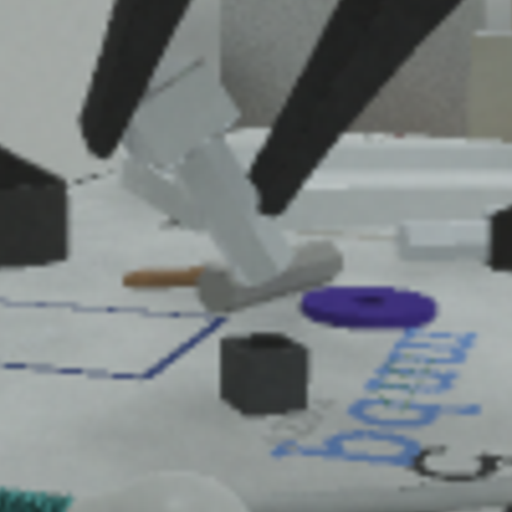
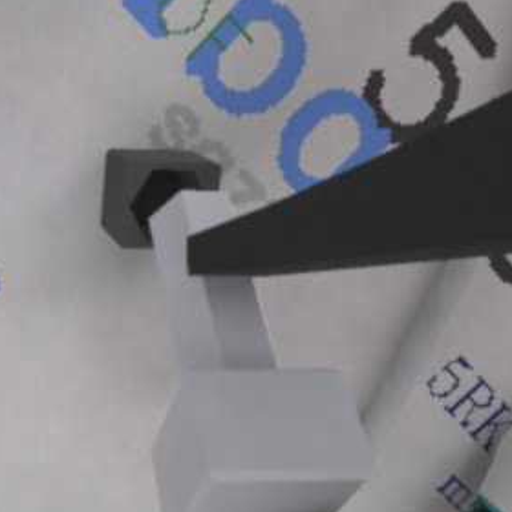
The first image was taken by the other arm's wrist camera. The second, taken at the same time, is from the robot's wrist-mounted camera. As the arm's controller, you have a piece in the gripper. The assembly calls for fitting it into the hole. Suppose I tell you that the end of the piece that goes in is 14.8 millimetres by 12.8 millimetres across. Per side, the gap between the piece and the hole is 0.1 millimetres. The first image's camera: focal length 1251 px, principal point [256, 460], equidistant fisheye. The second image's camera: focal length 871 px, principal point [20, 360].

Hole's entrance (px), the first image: [263, 343]
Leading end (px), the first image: [267, 269]
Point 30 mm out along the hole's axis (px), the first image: [265, 215]
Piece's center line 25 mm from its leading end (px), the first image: [212, 180]
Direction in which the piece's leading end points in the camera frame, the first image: [0.50, 0.73, 0.48]
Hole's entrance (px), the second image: [169, 206]
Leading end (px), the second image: [193, 220]
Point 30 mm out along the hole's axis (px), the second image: [230, 250]
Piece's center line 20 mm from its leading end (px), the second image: [217, 318]
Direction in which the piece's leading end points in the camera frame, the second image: [-0.07, -0.82, 0.57]
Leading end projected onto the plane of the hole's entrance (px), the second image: [162, 198]
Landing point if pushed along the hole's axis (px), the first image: [266, 341]
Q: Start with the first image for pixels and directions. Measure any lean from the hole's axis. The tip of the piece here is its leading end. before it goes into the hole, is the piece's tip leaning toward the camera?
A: no
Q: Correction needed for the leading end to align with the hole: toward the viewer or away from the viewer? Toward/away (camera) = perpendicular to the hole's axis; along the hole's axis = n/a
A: Toward
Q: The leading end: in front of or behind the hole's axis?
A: Behind
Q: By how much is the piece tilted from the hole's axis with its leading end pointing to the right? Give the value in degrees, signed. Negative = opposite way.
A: 30
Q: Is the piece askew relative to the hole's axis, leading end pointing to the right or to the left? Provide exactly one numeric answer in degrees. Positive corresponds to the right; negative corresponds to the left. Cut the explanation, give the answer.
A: 30
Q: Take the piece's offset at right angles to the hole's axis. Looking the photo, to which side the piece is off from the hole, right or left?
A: Right
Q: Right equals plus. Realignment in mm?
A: -0.7 mm
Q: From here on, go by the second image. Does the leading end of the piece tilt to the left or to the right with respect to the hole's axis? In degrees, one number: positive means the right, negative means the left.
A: 3
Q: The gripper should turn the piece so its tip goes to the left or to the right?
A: So the tip goes to the left.
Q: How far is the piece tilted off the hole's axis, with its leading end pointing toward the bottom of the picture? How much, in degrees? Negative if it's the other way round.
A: -33
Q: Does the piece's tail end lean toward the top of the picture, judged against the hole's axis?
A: No
